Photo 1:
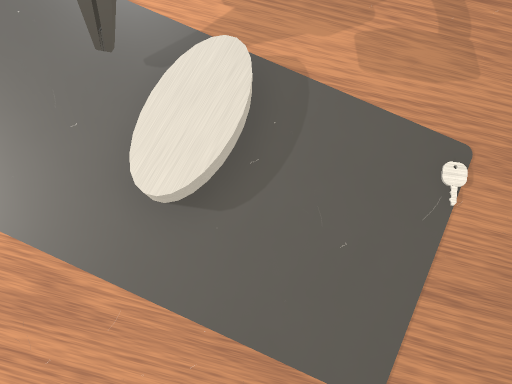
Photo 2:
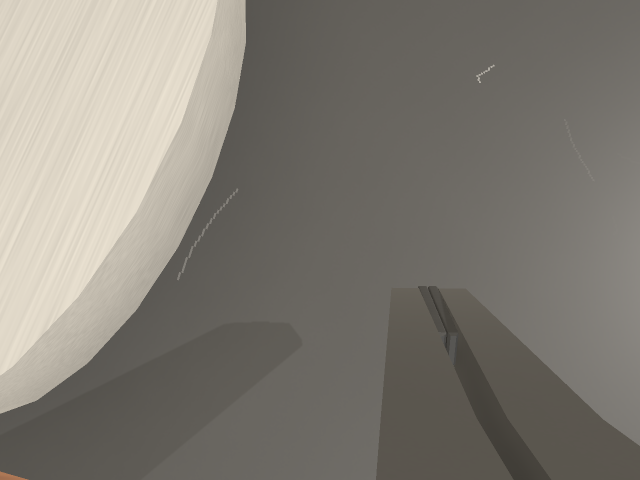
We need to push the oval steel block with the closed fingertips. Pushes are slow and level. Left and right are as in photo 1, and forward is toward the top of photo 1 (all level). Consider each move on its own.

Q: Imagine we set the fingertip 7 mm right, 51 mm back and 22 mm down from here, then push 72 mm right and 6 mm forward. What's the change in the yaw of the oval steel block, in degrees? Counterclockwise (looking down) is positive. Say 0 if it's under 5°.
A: -23

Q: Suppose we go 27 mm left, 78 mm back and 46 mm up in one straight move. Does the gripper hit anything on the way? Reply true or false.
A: false

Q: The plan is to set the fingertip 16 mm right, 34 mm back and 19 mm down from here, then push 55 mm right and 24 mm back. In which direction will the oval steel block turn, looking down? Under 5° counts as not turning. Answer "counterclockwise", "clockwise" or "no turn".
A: no turn

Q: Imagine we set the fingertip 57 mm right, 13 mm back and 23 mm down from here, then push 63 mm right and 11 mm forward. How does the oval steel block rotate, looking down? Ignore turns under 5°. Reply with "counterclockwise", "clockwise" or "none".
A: clockwise

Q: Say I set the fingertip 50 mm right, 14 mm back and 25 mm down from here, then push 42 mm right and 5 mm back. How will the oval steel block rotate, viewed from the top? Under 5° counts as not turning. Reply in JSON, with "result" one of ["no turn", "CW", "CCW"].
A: {"result": "CW"}

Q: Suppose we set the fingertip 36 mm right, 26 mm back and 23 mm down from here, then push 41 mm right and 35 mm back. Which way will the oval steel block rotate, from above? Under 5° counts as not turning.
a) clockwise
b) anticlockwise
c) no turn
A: c
